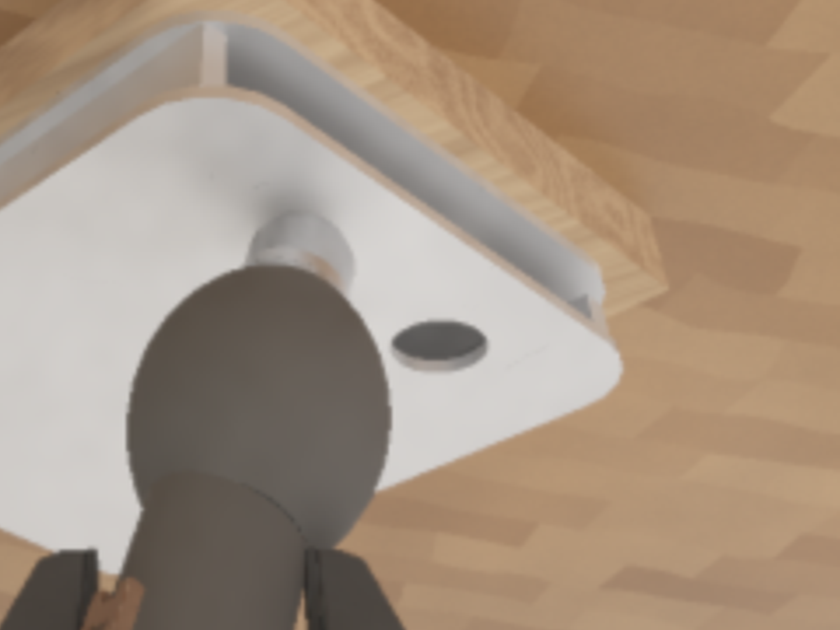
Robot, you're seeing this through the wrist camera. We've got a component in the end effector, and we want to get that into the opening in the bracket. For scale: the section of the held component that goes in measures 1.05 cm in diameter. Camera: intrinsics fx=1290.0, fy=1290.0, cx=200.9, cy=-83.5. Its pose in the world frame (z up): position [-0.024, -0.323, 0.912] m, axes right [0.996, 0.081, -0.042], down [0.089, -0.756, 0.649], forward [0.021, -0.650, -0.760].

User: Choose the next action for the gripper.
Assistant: Tilt the component's tail end 11.1 degrees to the right and 12.8 degrees further from the camera, pivoting on its tip. Shift the component 13 mm to the right and 22 mm further from the camera. Then push it straight in.
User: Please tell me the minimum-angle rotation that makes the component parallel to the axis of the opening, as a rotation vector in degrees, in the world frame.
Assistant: [10, 14, 0]
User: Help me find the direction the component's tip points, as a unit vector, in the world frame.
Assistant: [0.23, -0.17, -0.96]
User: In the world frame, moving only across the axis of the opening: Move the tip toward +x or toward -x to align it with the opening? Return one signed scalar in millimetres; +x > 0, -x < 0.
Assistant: 17
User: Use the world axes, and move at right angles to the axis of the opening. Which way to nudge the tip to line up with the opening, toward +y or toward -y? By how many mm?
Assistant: -y, 18 mm
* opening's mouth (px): (439, 347)
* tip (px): (306, 244)
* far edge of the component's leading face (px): (307, 276)
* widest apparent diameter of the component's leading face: 86 px
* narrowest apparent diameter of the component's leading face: 63 px
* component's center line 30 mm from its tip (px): (234, 503)
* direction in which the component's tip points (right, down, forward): [0.26, -0.47, 0.84]
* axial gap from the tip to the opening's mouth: 1 mm
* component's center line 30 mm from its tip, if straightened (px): (313, 555)
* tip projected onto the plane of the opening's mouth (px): (306, 233)
